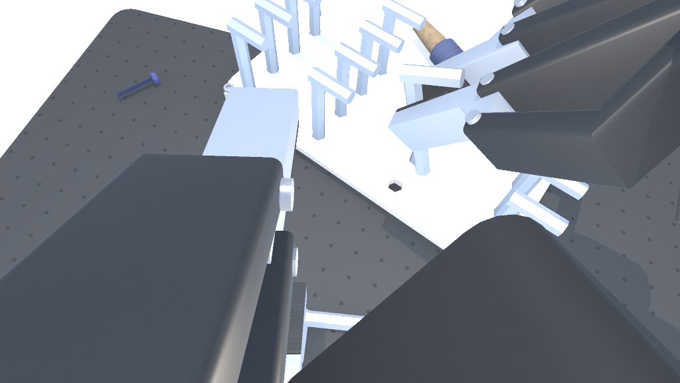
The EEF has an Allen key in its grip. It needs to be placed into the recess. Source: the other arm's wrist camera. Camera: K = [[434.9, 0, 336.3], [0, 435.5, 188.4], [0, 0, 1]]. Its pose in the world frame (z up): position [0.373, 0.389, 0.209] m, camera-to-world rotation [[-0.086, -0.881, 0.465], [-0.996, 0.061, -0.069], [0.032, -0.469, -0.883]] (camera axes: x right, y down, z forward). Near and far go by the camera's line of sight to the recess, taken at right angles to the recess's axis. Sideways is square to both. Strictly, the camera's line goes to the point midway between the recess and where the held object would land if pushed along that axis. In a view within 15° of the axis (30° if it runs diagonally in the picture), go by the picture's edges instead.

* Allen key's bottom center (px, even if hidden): (422, 171)
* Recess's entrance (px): (395, 185)
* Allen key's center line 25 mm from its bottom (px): (418, 131)
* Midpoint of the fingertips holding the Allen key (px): (413, 113)
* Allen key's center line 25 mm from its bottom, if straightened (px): (435, 140)
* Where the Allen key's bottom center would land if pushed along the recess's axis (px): (412, 196)
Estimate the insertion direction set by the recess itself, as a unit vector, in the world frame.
[0.00, 0.00, -1.00]
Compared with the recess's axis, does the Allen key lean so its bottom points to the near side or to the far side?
Near side
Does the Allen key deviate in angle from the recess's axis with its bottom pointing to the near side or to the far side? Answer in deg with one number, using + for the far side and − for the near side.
-7
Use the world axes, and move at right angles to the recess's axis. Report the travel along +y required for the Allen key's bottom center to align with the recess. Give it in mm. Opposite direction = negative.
8.1
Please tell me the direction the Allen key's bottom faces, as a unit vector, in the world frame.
[-0.24, -0.24, -0.94]
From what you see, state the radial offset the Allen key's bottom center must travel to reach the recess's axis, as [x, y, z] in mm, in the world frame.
[6.9, 8.1, 0.0]
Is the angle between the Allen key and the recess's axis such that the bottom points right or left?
Right
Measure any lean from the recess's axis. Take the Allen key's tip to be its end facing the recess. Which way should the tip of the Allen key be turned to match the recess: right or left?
Left
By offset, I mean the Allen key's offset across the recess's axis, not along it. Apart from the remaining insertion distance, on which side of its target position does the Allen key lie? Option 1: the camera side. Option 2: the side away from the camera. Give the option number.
1
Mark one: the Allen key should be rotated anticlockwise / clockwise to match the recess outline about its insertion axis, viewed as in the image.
clockwise
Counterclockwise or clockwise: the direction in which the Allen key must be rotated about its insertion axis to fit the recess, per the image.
clockwise
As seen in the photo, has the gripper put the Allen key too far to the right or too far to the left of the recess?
It has put it too far to the right.
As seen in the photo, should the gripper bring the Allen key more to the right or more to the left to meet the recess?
It should bring it more to the left.
